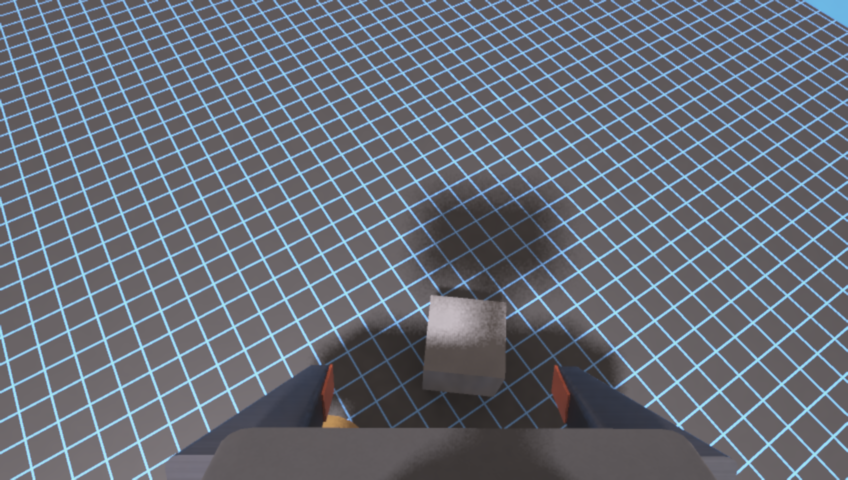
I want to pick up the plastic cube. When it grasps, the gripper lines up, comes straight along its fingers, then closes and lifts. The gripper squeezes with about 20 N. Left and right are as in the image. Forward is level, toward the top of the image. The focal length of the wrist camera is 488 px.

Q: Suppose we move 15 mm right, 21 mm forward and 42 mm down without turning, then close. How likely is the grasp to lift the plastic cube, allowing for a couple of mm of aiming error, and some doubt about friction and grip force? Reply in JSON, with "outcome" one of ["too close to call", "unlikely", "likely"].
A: {"outcome": "likely"}
